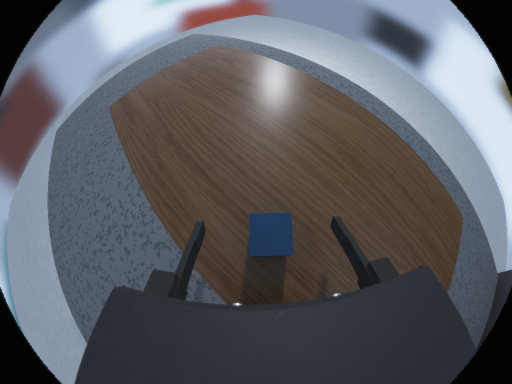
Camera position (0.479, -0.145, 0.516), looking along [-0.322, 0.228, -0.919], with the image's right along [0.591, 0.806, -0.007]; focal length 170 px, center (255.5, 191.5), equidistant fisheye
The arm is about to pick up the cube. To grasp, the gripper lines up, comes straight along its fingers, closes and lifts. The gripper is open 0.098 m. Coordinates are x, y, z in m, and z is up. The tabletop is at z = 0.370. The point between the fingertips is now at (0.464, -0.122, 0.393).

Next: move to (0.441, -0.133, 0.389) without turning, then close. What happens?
It's held firmly, and lifts cleanly.

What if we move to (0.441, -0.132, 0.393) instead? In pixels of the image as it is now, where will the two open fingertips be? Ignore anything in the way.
(181, 209) and (304, 206)

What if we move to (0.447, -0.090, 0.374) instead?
(230, 195) and (332, 193)

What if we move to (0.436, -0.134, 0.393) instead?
(176, 206) and (298, 203)

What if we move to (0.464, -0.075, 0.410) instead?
(254, 182) and (372, 181)

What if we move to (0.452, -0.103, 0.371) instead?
(222, 209) and (327, 205)

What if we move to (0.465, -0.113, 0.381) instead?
(218, 225) and (333, 220)
